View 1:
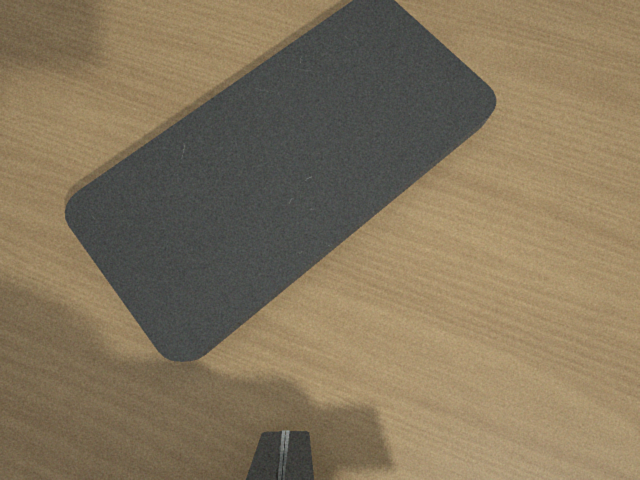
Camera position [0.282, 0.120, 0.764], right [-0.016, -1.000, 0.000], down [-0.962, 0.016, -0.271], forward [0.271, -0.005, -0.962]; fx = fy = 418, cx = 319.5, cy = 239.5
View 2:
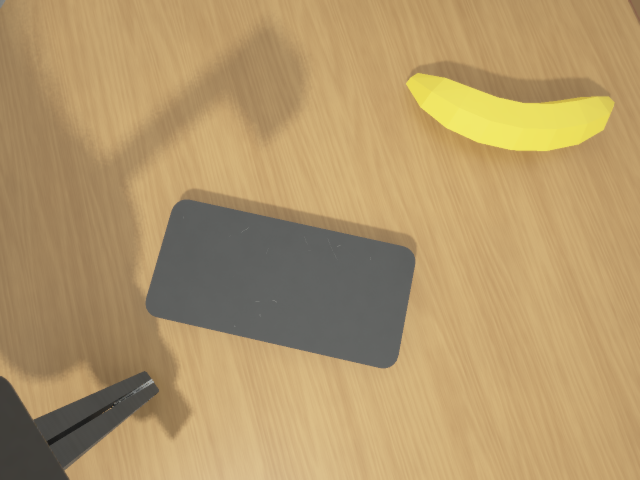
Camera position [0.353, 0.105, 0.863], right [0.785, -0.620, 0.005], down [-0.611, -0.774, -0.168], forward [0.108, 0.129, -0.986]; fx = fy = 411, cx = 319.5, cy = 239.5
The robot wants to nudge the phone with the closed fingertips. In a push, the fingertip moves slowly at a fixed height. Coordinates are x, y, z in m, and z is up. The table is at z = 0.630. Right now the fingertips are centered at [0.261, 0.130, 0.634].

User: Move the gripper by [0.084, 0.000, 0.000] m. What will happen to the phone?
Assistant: It slides, and turns clockwise by about 15° (seen from above).
